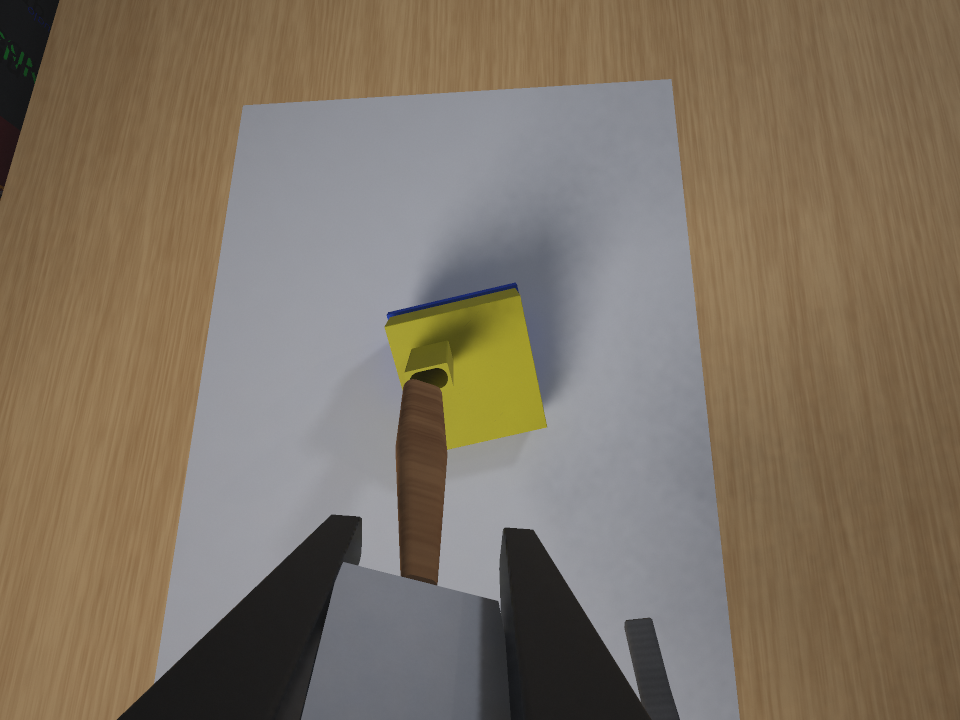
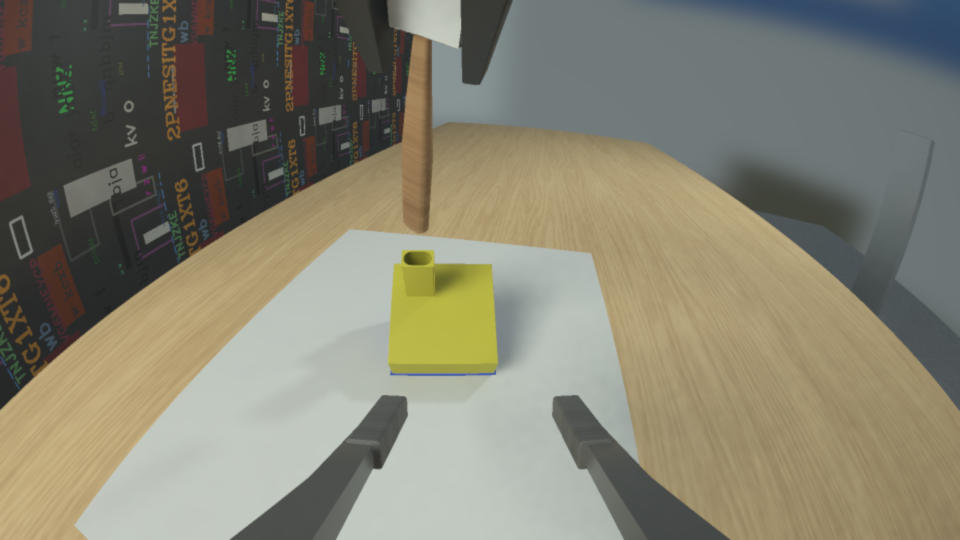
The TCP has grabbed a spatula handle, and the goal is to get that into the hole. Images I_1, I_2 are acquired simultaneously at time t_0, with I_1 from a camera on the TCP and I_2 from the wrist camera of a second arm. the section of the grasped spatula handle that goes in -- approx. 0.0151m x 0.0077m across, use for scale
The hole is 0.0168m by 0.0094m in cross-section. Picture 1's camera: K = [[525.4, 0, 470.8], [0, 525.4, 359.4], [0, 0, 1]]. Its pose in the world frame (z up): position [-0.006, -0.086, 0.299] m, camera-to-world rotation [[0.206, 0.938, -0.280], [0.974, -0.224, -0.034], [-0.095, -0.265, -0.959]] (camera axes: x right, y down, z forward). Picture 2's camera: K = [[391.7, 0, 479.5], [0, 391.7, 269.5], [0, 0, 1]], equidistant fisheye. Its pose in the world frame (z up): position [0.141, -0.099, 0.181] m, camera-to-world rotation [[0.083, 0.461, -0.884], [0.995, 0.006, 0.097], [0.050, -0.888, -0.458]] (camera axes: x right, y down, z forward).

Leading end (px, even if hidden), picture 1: (422, 388)
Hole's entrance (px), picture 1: (428, 380)
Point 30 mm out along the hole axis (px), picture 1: (425, 405)
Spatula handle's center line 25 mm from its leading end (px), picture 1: (422, 412)
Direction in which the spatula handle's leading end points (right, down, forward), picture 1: [-0.08, -0.27, 0.96]
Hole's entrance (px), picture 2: (417, 258)
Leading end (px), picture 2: (415, 228)
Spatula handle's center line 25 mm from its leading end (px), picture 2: (416, 198)
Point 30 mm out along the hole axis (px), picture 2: (414, 228)
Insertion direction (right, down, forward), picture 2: [-0.09, 0.50, 0.86]
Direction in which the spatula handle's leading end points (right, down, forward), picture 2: [-0.14, 0.50, 0.86]
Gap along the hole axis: 23.3 mm
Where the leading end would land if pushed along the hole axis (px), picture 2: (417, 251)
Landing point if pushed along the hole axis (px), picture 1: (425, 370)
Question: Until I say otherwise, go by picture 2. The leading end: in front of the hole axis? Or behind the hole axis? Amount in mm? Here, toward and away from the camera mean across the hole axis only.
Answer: Behind, 4.7 mm
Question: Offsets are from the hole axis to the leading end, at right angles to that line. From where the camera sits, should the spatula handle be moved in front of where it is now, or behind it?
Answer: in front
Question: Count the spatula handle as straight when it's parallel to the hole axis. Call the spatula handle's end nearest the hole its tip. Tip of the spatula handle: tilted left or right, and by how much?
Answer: Left by 3°
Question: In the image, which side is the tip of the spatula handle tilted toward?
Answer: Left
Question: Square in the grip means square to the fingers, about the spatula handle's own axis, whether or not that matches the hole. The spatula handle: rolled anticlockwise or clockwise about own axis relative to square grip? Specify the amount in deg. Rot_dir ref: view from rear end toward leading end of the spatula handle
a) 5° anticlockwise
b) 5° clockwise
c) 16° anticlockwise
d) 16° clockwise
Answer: d
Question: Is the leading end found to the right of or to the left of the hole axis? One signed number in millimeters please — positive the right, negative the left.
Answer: 0.5
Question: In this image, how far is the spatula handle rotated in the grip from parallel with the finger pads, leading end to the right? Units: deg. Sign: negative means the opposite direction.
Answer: -6
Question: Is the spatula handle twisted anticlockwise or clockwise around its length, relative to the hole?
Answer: Clockwise
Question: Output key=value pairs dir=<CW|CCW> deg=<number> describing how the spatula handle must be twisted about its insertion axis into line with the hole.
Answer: dir=CCW deg=33
